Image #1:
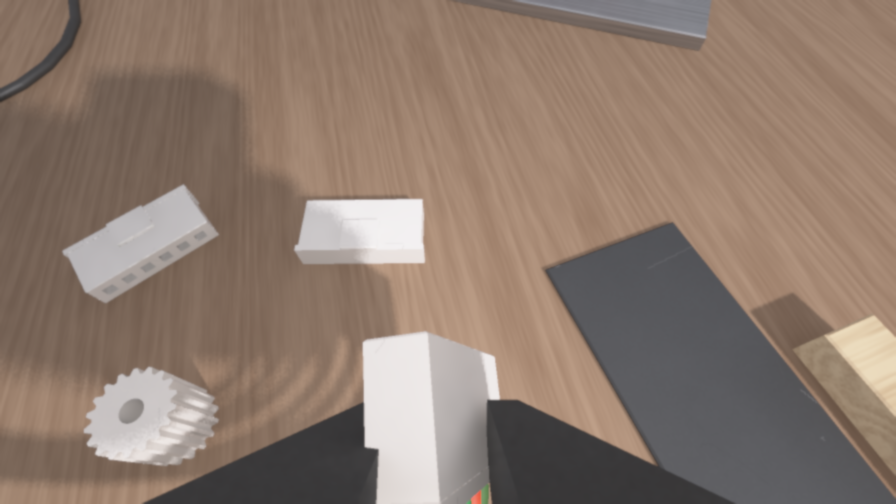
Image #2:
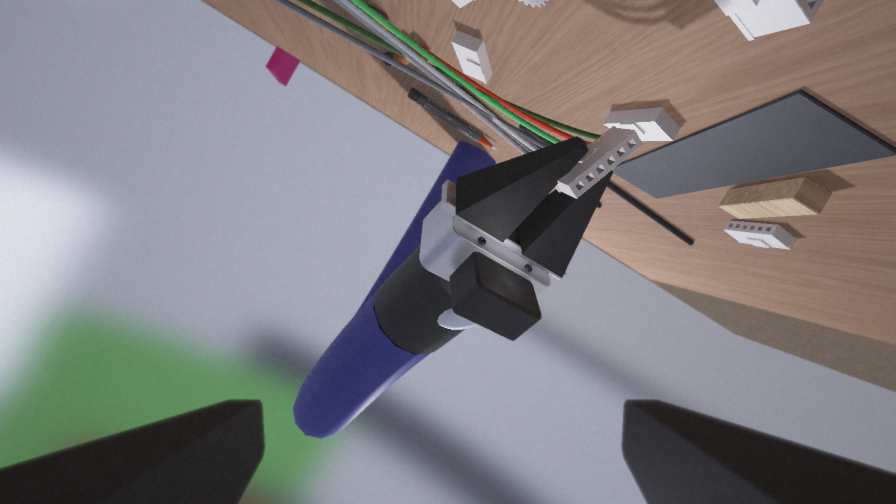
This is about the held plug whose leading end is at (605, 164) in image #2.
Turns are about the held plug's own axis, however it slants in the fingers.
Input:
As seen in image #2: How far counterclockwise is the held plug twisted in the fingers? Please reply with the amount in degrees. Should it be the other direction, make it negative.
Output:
-18

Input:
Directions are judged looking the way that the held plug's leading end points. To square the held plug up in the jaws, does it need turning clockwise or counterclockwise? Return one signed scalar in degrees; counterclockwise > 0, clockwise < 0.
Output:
-18

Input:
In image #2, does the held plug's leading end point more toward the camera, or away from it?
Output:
toward

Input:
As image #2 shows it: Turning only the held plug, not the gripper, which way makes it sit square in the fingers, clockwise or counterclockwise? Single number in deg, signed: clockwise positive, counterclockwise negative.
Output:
-18
